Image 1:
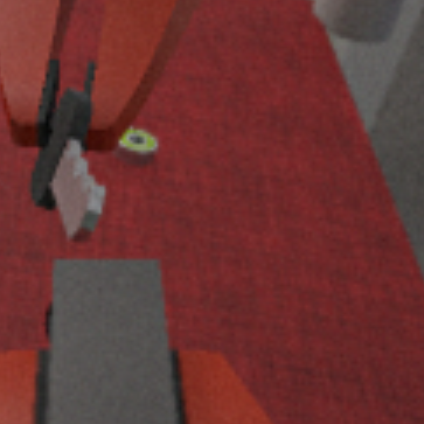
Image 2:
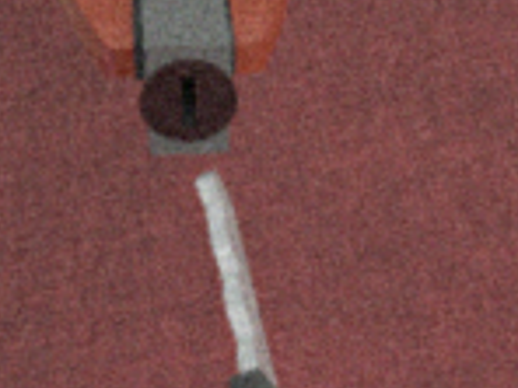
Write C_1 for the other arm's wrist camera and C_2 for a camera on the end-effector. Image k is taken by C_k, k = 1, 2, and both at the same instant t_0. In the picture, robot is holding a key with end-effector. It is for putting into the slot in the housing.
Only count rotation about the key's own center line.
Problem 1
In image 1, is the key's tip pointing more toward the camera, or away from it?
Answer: Toward
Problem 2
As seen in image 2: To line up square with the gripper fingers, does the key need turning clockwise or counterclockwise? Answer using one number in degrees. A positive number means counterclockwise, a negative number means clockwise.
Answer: -19
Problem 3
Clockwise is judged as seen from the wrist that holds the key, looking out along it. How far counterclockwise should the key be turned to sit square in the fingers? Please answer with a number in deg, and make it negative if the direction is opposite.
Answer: -19
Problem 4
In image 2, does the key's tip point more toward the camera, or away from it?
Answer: Away
